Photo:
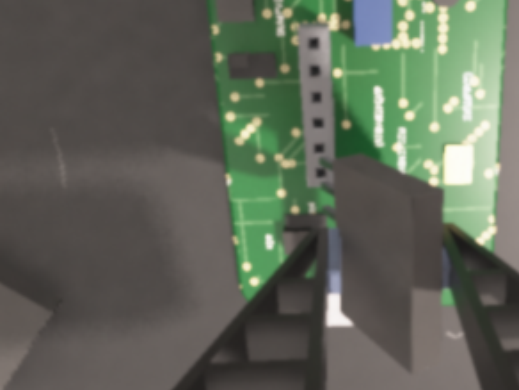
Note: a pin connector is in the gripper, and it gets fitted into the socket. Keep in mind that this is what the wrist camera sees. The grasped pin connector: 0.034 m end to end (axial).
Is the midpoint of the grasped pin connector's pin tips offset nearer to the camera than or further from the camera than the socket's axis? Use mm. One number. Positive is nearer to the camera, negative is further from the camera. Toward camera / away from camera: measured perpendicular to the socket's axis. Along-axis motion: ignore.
-21
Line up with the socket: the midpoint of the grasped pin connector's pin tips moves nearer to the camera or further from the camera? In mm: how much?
nearer, 21 mm
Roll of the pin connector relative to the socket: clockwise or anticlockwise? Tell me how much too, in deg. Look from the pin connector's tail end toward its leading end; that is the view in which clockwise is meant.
0 degrees
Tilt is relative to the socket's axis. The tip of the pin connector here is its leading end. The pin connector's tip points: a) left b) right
a
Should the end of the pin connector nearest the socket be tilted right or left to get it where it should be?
right
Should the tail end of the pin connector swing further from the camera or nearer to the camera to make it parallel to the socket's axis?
further
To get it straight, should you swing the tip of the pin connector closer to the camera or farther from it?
closer
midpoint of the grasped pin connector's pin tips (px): (326, 220)
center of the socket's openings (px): (317, 111)
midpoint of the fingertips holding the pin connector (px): (382, 235)
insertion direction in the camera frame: [-0.02, -0.38, 0.93]
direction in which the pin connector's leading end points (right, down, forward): [-0.51, -0.31, 0.80]
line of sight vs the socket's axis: 12 degrees
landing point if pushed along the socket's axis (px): (326, 214)
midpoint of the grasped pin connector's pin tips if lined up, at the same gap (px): (316, 114)
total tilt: 30 degrees
